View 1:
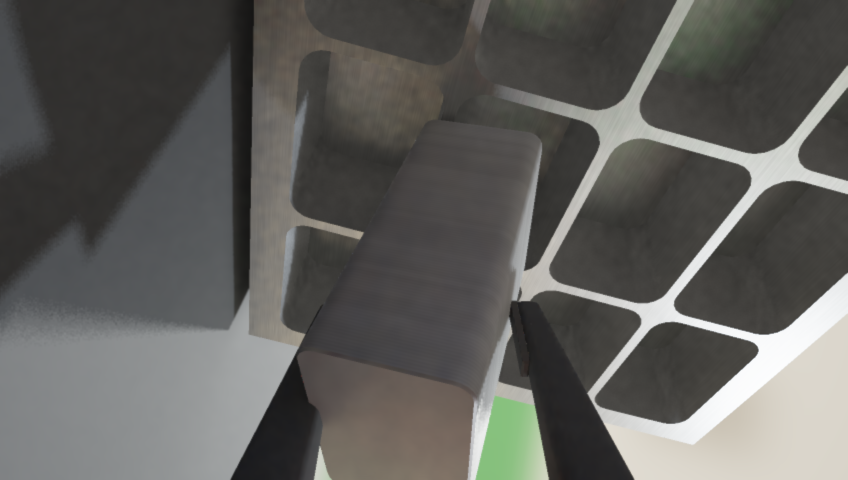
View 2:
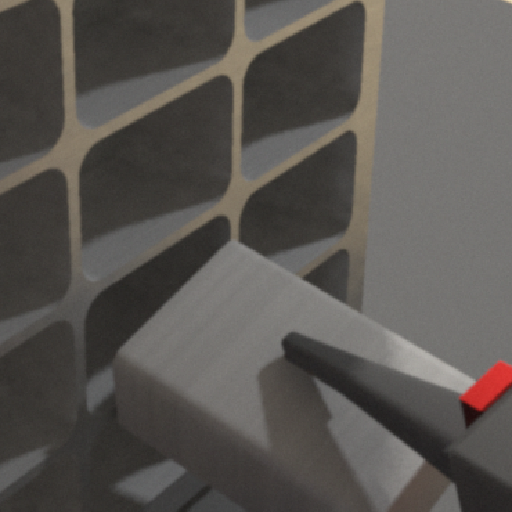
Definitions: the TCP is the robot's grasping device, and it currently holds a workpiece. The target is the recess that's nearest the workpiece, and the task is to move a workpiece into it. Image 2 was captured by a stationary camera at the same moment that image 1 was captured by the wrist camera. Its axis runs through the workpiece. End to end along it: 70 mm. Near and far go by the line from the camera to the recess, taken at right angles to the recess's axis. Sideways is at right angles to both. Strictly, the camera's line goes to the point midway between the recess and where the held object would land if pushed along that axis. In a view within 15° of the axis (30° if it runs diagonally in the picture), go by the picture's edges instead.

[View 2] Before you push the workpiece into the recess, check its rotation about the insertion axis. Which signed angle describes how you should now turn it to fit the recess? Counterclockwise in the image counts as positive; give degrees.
-14°

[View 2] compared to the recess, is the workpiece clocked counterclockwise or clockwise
counterclockwise

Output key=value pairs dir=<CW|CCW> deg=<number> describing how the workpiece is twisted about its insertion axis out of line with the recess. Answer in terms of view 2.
dir=CCW deg=14

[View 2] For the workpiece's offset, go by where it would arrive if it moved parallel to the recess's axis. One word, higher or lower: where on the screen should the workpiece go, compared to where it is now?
higher

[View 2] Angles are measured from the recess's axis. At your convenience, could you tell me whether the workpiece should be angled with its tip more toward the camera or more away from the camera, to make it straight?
Away

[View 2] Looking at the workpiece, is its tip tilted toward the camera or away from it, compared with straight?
toward

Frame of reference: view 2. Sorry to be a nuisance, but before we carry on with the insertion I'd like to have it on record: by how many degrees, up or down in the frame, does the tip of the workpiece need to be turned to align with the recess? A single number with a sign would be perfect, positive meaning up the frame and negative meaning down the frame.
-5°

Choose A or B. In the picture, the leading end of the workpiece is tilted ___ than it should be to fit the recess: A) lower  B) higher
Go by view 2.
B

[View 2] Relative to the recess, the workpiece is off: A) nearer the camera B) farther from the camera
B

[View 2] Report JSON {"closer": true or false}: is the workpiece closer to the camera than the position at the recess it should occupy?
{"closer": false}
